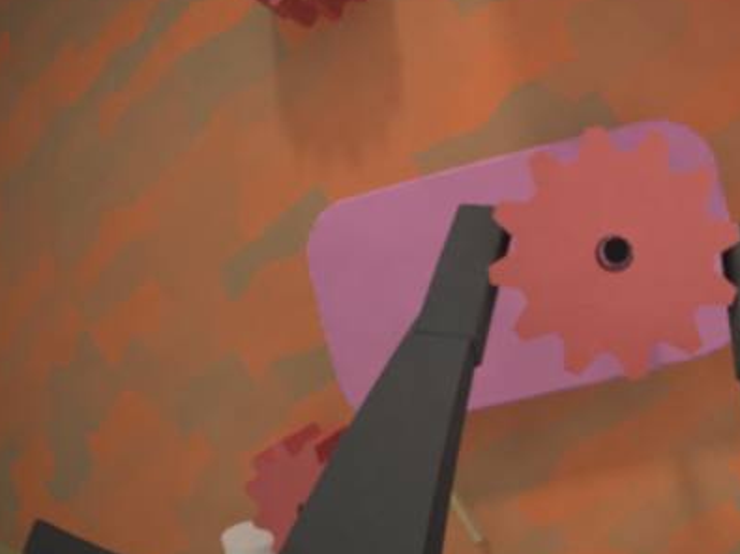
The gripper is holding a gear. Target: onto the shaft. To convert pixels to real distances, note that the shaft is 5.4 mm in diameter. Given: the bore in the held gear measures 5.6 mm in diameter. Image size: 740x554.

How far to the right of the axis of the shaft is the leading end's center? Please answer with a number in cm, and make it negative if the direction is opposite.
-0.01
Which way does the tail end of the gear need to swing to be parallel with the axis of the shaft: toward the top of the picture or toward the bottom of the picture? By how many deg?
0°
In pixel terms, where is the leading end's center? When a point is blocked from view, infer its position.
x=616, y=251
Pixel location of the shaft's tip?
x=616, y=251
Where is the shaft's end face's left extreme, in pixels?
x=604, y=251
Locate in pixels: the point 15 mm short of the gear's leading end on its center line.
x=614, y=253
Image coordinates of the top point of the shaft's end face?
x=616, y=239
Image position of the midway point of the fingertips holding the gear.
x=616, y=228
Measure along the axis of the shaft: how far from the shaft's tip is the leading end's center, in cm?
Hard to tell from nearly end-on: about 0.00 to 0.70 cm. A side view would help.
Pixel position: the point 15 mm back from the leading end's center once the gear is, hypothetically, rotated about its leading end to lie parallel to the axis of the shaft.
x=614, y=253
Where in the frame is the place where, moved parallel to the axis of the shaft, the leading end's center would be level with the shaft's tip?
x=616, y=250
